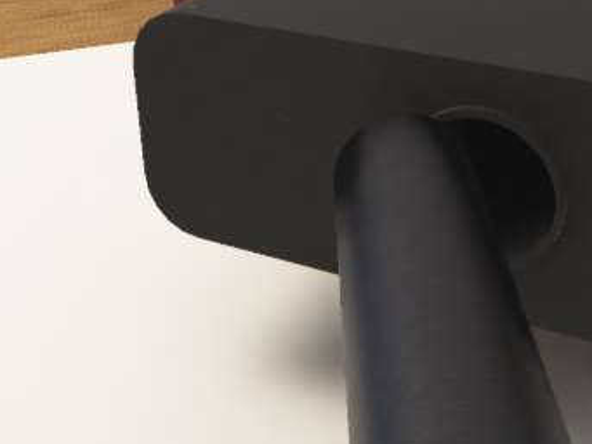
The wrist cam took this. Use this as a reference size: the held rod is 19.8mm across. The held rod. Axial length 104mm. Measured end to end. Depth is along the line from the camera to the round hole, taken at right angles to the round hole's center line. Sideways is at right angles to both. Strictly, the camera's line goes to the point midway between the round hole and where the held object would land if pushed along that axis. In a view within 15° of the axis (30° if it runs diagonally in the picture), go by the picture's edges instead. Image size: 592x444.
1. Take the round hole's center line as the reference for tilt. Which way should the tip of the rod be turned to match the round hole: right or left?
Right
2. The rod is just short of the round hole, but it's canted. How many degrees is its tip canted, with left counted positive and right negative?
+20°
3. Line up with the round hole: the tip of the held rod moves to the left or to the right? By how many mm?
Right, 10 mm
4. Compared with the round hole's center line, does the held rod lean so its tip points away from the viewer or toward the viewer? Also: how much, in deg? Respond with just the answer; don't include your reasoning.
Away, 21 degrees
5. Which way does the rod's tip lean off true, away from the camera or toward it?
Away
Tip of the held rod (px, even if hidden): [401, 175]
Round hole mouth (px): [476, 194]
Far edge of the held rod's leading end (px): [370, 217]
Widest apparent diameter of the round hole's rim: 162 px
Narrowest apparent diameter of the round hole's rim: 138 px
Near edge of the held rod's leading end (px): [433, 130]
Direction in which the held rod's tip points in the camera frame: [0.00, -0.49, 0.87]
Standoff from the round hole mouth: 6 mm
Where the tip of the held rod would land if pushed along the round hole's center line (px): [418, 158]
